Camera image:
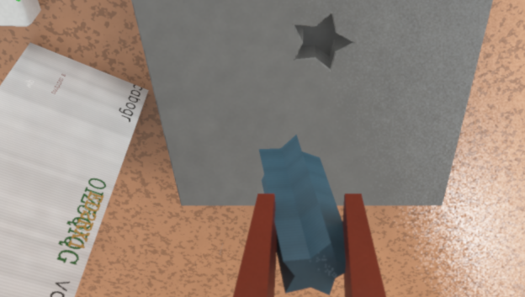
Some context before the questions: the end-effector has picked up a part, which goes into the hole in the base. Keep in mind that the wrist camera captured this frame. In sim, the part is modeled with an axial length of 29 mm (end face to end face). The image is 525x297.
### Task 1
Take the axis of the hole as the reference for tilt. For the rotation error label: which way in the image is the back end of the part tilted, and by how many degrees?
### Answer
Right, 11°
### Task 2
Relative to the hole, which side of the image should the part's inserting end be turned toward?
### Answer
Right
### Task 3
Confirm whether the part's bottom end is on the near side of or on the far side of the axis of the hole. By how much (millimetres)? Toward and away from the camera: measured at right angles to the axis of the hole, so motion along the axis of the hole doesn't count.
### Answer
9.6 mm to the far side
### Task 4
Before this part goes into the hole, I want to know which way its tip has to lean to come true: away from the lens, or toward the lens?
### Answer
Toward the lens
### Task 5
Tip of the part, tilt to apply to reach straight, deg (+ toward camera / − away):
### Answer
4°
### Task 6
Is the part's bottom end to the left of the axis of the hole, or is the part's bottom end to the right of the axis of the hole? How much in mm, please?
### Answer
6.7 mm left
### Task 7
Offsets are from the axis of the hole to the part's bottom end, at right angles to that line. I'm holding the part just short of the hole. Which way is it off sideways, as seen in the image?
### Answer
Left.
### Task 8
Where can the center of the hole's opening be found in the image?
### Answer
(320, 43)
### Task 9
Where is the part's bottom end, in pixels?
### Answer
(287, 161)
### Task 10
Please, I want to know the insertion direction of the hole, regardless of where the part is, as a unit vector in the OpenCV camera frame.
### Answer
[0.00, -0.71, 0.70]
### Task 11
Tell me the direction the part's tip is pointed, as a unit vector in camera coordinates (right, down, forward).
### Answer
[-0.20, -0.65, 0.74]
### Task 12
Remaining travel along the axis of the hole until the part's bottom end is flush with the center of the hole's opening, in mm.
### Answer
28.0 mm
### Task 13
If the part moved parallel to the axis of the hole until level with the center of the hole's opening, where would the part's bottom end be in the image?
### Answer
(290, 80)
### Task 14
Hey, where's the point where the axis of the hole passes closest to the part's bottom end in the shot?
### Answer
(323, 122)
